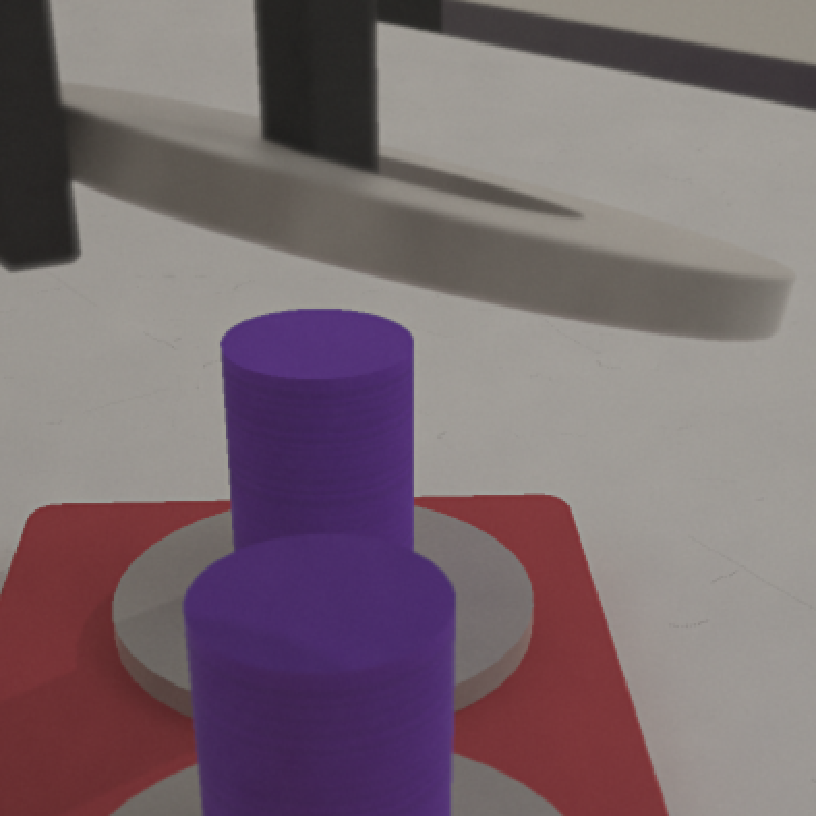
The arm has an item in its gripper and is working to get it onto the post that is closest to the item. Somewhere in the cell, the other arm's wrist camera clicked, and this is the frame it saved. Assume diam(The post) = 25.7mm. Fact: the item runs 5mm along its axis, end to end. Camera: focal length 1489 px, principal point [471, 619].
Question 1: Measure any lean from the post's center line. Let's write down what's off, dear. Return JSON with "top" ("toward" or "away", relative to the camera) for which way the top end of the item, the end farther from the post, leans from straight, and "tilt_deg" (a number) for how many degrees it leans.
{"top": "away", "tilt_deg": 11}

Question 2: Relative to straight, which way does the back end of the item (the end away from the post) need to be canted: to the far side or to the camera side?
Camera side

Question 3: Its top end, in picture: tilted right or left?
right

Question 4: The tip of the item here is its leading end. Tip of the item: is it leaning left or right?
Left.

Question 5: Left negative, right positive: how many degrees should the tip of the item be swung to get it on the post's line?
13°

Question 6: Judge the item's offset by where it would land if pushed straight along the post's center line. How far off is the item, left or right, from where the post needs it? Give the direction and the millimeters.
9 mm right

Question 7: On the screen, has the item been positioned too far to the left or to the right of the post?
It has been positioned too far to the right.

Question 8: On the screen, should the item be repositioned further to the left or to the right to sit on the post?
It should be repositioned further to the left.

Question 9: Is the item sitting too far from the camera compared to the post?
No

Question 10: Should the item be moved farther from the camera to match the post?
Yes

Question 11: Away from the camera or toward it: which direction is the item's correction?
Away from the camera.
